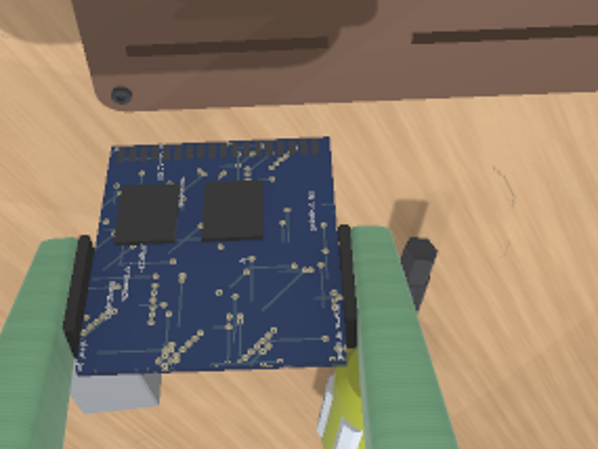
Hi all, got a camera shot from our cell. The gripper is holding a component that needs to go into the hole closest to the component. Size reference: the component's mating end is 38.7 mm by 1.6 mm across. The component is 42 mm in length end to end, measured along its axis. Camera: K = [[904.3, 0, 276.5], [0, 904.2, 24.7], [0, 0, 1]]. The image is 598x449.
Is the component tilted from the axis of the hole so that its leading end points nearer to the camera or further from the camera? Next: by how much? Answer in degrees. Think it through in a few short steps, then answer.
Leading end at (220, 143)
30 mm back along its center line: (214, 292)
If it were straight, that would be at (214, 292)
The difference has a component of 0.0 px nearer to the camera
At about 3.66 px/mm, that's 0.0 / 3.66 = 0.0 mm
Its tail end leans asin(0.0 / 30) = 0° that way
So: 0°
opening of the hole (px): (227, 47)
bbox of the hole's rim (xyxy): [125, 36, 328, 57]
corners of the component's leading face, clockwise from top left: (111, 145), (329, 135), (329, 141), (113, 151)
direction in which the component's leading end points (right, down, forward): [-0.02, -0.66, 0.75]
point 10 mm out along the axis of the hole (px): (225, 82)
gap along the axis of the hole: 25.4 mm
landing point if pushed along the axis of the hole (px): (225, 47)
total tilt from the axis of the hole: 0°
